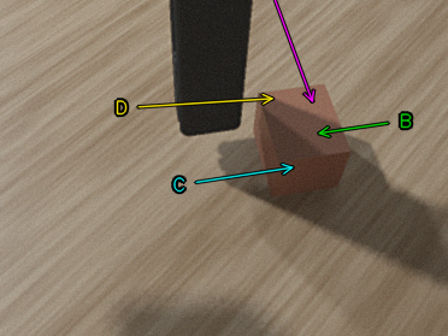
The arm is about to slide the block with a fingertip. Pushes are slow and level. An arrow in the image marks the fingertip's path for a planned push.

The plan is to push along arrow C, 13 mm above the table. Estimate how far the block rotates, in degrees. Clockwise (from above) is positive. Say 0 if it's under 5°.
-32
